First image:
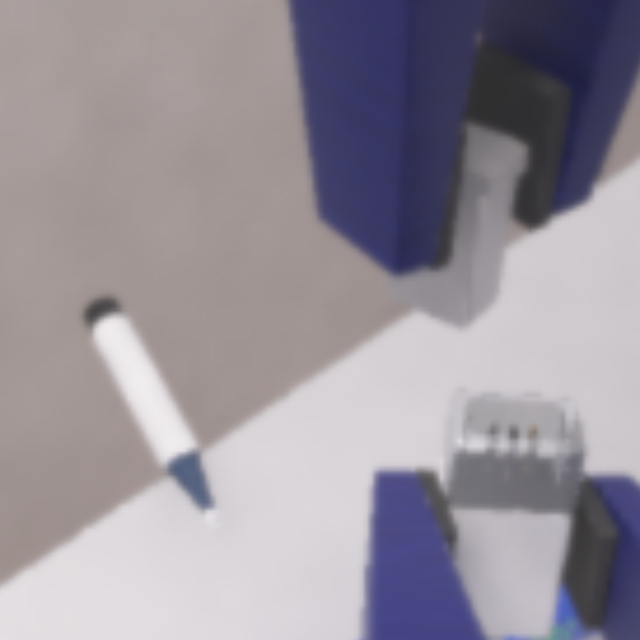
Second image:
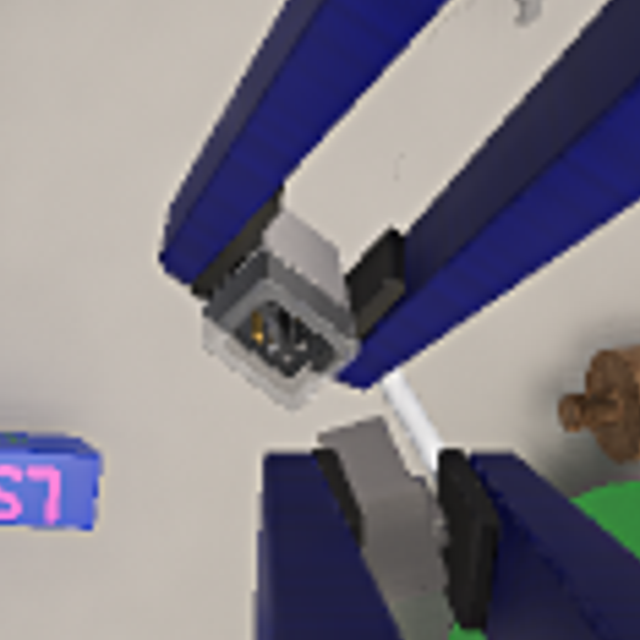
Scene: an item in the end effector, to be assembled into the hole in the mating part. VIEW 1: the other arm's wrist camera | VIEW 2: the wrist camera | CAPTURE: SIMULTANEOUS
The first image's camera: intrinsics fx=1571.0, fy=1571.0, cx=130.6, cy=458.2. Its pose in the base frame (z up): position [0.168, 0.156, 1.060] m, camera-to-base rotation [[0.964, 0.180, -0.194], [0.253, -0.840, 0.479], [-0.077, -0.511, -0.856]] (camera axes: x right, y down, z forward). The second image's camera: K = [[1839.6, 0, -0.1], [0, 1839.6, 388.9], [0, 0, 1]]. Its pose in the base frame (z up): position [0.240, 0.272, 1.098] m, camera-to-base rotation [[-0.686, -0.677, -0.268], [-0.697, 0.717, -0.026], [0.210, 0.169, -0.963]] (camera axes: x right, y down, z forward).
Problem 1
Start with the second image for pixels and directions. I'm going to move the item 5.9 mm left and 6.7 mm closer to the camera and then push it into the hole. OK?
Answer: Not yet. Tilt the item's tail end 6° left and 4° farther from the camera, pivoting on its tip. Turn it 33° counterclockwise, as seen from its tail end. Then make that move, and push it straight in.
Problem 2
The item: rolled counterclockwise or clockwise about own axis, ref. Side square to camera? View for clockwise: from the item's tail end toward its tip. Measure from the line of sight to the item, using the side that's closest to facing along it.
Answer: Clockwise
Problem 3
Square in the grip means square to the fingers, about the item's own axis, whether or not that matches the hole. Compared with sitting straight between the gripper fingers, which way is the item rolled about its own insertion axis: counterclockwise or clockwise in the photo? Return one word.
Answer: counterclockwise
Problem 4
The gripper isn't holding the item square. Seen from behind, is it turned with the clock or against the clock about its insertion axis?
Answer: It's turned against the clock.
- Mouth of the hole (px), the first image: [517, 419]
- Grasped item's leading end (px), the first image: [441, 299]
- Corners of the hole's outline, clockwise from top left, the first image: [466, 397], [562, 402], [570, 441], [470, 435]
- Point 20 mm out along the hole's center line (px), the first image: [546, 237]
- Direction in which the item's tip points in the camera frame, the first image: [0.03, 0.75, 0.66]
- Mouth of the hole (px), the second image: [280, 348]
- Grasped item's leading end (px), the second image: [360, 463]
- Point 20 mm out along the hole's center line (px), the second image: [293, 450]
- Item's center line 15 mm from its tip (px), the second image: [392, 538]
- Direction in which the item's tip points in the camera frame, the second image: [-0.01, -0.40, 0.92]
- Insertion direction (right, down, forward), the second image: [0.07, -0.48, 0.87]
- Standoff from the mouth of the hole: 13.1 mm
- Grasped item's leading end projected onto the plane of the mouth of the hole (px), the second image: [348, 396]
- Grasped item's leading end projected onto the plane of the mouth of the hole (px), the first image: [426, 415]
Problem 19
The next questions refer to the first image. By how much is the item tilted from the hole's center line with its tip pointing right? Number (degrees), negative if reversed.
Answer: 0
